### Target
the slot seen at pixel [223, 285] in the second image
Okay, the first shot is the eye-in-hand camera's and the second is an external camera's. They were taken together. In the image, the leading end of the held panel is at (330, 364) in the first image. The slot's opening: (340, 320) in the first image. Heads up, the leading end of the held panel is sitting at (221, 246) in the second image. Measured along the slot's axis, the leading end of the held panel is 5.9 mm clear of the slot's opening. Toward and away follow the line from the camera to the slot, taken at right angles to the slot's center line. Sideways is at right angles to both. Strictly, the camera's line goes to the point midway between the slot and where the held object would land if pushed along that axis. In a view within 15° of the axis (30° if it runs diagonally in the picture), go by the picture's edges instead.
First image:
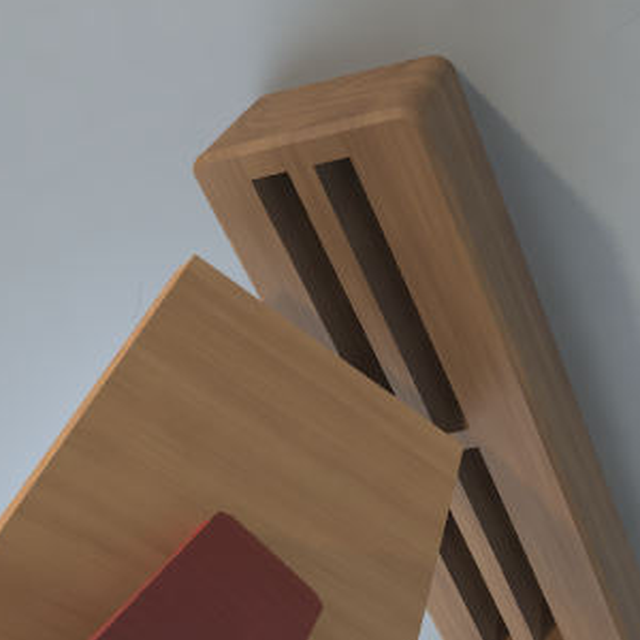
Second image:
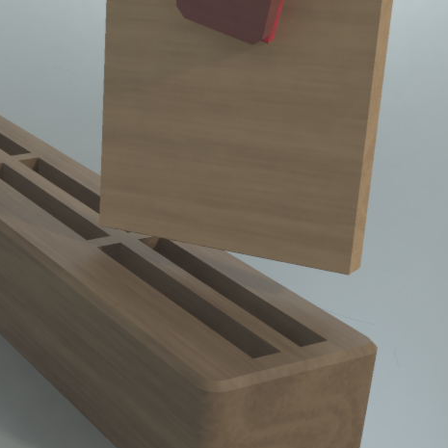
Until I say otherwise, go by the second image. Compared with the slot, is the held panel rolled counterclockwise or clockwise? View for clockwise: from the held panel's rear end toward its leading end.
counterclockwise

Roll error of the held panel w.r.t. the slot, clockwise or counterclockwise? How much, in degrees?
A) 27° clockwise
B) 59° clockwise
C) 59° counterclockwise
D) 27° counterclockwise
D

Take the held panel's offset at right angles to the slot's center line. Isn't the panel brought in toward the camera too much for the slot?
No

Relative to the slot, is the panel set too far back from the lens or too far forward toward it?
Too far back from the lens, 4.0 mm.

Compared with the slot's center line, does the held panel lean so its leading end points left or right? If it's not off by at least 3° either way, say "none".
none

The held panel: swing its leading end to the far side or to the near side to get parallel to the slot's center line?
far side
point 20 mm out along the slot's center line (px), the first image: (300, 399)
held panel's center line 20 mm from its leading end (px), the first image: (288, 461)
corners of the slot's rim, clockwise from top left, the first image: (250, 180), (287, 171), (417, 440), (385, 447)
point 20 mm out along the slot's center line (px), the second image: (234, 179)
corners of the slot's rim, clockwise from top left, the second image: (137, 239), (161, 234), (327, 340), (300, 347)
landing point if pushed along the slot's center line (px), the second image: (218, 275)
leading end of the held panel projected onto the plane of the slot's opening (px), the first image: (340, 342)

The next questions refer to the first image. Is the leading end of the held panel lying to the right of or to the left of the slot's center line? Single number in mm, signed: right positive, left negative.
1.5
